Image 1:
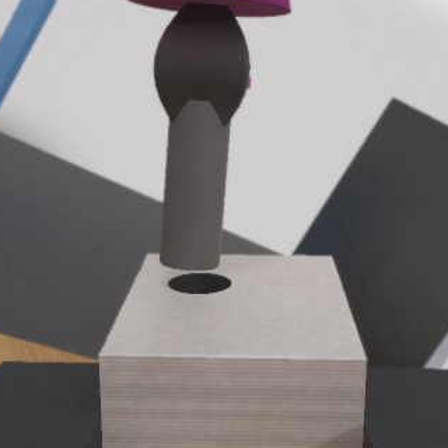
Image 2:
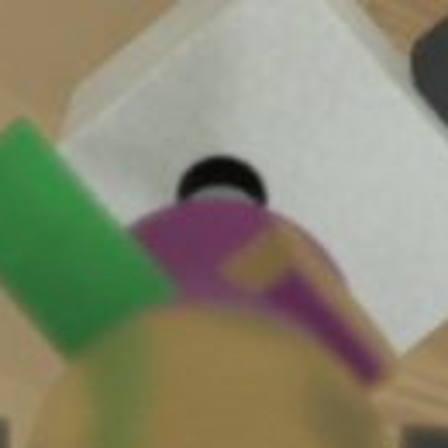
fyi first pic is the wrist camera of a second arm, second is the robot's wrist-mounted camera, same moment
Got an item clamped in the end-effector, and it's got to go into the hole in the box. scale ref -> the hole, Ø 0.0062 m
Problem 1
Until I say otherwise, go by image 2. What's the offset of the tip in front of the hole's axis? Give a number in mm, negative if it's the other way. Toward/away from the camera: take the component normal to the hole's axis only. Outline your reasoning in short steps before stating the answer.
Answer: Image 2: tip at [220, 229], hole at [221, 198]
Image 1: tip at [189, 264], hole at [199, 283]
Let g be the gap along the axis, d the offset away from image 2's camera, and s the offset to the right in image 2
s ≈ 0.0 mm
In image 2 it looks 2.1 mm out along the axis: 0.34 g + 0.94 d = 2.1
In image 1 it looks 1.9 mm out along the axis: 0.94 g - 0.23 d - 0.24 s = 1.9
Solving: g = 2.4 mm, d = 1.4 mm
Final answer: -1.4

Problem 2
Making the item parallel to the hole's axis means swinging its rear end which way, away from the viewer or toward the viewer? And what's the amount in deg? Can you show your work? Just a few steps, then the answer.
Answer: Tip at [220, 229]
30 mm back along its center line: [213, 367]
If it were straight, that would be at [217, 433]
The difference has a component of 64.0 px toward the viewer
At about 17.56 px/mm, that's 64.0 / 17.56 = 3.6 mm
Its rear end leans asin(3.6 / 30) = 7° that way, so its tip points away from the viewer
Final answer: away, 7°

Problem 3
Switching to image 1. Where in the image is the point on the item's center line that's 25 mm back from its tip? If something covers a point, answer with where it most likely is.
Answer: [208, 7]

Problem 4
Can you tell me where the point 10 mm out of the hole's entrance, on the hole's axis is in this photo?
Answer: [199, 186]

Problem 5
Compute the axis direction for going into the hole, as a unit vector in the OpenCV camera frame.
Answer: [0.00, 0.98, 0.22]

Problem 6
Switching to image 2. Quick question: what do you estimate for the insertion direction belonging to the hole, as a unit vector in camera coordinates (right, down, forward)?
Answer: [0.08, -0.23, 0.97]

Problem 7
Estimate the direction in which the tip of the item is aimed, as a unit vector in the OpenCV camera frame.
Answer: [0.09, -0.11, 0.99]

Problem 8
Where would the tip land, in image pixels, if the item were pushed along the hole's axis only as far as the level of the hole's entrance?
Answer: [220, 217]

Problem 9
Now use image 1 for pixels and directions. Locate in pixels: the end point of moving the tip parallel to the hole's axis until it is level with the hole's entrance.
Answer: [189, 286]

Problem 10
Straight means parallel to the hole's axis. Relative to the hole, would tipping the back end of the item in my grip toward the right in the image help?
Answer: No

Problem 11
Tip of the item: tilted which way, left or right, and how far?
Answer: 5° to the left
